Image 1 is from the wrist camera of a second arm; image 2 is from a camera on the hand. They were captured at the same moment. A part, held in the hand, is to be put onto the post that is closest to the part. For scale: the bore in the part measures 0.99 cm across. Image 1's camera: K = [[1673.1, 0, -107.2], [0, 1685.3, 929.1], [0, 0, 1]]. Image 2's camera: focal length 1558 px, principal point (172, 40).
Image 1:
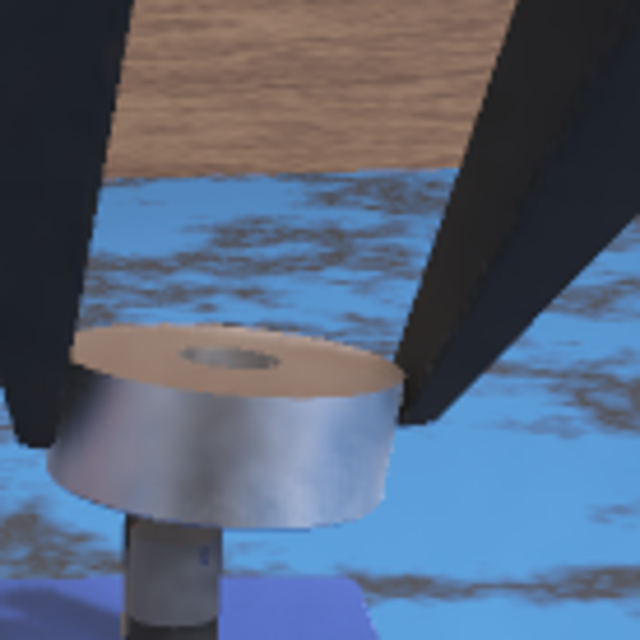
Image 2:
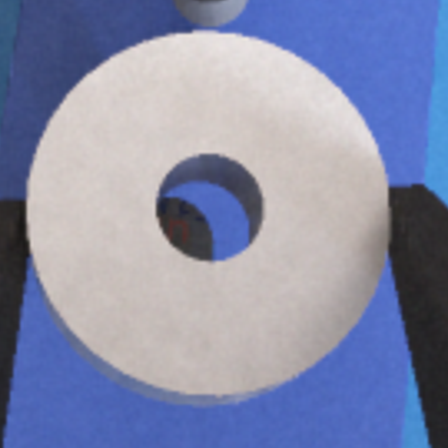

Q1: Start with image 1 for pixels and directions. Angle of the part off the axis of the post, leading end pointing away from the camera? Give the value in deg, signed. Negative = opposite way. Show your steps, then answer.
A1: If it were straight, the part would be seen about 74° from end-on
It's seen about 76° from end-on
Its upper end leans 76 - 74 = 2° away from the camera, so its leading end points towards the camera
So: -2
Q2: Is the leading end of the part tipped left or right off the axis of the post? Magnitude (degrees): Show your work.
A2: Leading end at (211, 481)
10 mm back along its center line: (226, 377)
If it were straight, that would be at (216, 378)
The difference has a component of 9.7 px right
At about 10.51 px/mm, that's 9.7 / 10.51 = 0.9 mm
Its upper end leans asin(0.9 / 10) = 5° that way, so its leading end points left
So: Left, 5 degrees
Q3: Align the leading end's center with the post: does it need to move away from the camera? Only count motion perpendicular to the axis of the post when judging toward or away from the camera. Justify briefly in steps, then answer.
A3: Leading end at (211, 481), post at (177, 510)
Gap along the axis ≈ 2.7 mm
Pushed straight on, it lands at (210, 508)
Its miss has a component of 2.5 px away from the camera
Scale that way ≈ 2.95 px/mm
Offset = 2.5 / 2.95 = 0.8 mm
So: No
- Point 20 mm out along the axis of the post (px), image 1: (185, 300)
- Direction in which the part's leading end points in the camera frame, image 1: [-0.05, 0.86, 0.50]
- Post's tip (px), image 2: (165, 239)
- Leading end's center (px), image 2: (199, 231)
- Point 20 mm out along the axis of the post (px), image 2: (158, 197)
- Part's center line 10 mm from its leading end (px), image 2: (208, 211)
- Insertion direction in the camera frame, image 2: [0.03, 0.30, 0.95]
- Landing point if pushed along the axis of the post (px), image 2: (199, 236)
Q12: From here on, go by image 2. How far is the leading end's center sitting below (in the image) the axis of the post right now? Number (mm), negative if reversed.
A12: -0.2
